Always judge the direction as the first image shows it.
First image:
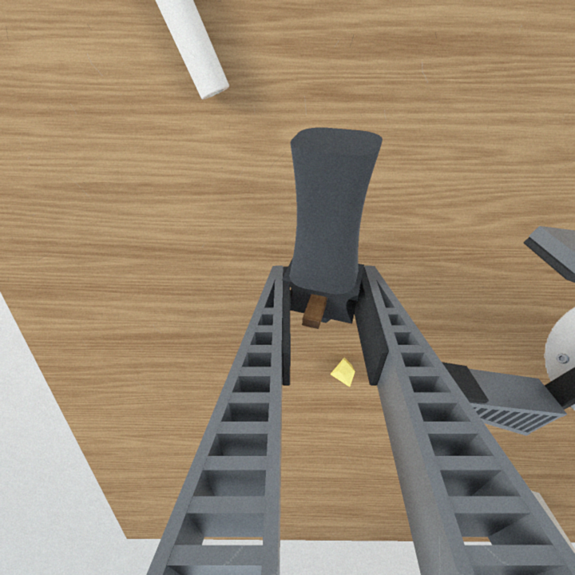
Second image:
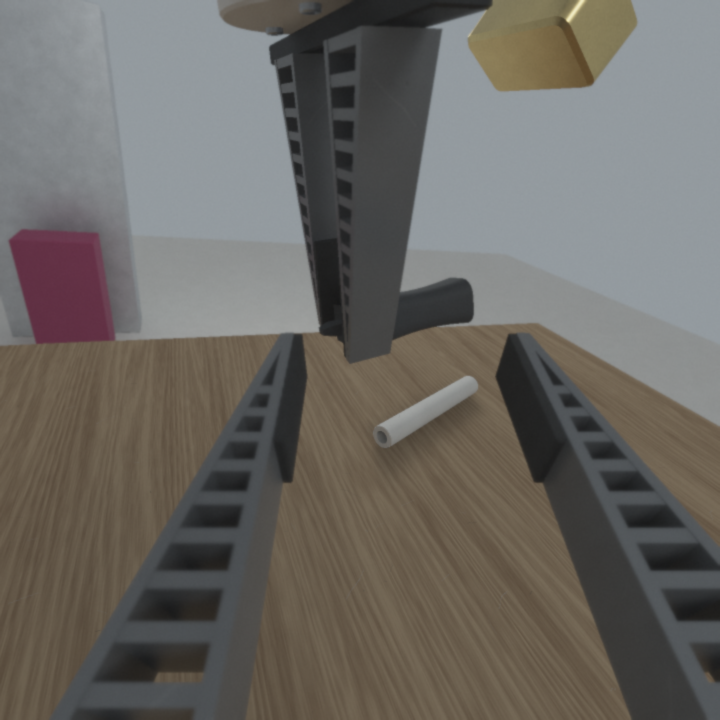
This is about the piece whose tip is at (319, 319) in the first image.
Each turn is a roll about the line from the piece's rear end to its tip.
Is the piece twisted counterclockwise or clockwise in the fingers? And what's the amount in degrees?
clockwise, 17°
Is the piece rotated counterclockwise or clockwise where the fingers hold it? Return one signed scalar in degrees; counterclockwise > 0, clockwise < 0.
-17
